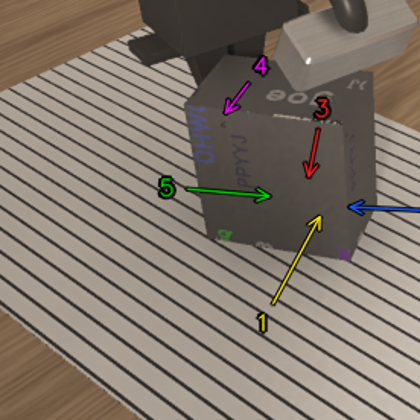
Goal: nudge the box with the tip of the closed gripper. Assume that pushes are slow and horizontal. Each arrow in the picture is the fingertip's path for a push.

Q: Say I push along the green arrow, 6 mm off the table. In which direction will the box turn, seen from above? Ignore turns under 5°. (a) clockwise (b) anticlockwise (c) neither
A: a
